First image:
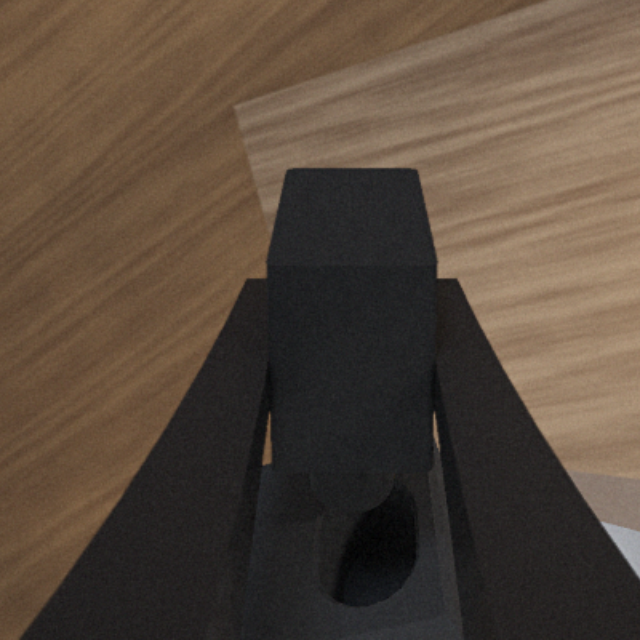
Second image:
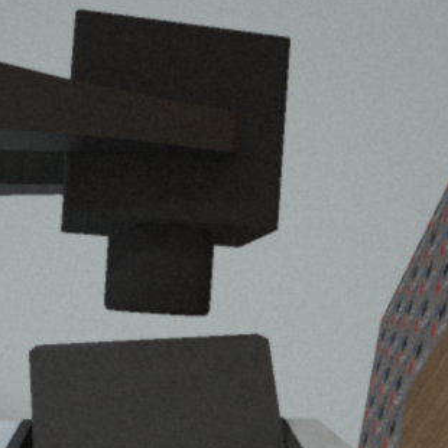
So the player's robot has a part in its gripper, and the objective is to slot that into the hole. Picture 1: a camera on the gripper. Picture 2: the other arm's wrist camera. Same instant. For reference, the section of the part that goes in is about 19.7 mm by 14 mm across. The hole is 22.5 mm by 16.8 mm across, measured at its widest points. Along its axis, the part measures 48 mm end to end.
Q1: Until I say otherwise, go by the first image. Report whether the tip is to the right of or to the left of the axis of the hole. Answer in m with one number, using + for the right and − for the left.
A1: 0.002

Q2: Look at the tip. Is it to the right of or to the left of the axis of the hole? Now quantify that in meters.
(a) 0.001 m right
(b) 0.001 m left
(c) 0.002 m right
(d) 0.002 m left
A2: c

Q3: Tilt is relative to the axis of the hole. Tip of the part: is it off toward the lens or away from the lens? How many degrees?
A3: Toward the lens, 2°

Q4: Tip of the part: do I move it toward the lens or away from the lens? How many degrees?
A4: Away from the lens, 2°

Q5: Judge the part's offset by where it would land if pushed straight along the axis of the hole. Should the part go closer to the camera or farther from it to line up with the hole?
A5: Closer

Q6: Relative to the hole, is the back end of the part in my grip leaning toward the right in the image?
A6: Yes

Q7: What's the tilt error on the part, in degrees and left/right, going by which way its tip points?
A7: 18° left
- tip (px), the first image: x=352, y=470
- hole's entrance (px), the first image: x=365, y=536
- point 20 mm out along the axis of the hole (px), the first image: x=330, y=447
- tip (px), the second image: x=156, y=312
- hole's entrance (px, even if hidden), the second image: x=128, y=358
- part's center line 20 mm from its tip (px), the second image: x=163, y=204
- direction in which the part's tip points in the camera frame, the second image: [-0.06, 1.00, 0.01]
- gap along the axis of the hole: 0.008 m
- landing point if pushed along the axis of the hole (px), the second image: x=161, y=355
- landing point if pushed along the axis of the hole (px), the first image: x=365, y=505
